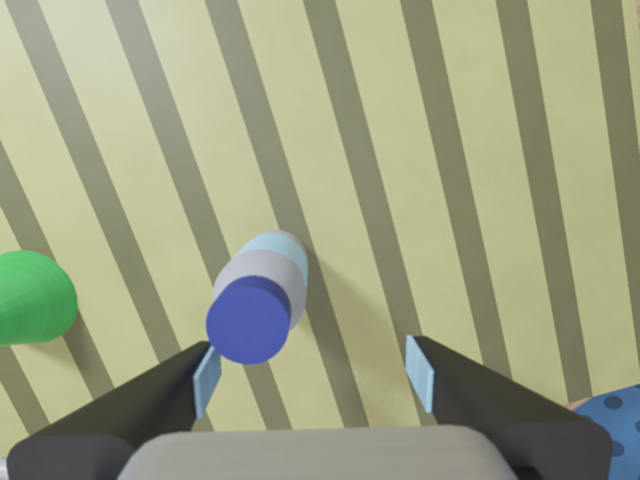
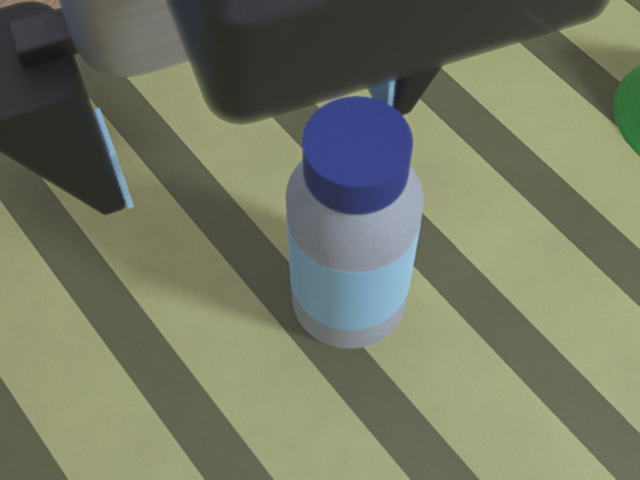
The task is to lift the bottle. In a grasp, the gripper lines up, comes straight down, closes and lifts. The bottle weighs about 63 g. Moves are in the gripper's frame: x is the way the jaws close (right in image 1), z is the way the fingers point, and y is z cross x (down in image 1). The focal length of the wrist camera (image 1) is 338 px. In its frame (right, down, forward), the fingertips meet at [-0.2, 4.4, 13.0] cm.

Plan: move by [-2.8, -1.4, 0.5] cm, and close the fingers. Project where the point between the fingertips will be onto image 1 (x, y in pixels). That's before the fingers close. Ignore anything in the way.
[242, 317]

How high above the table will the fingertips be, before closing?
7.1 cm

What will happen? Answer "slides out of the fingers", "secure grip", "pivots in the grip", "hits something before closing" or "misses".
secure grip

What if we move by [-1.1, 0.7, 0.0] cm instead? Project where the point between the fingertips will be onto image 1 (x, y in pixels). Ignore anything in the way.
[285, 373]
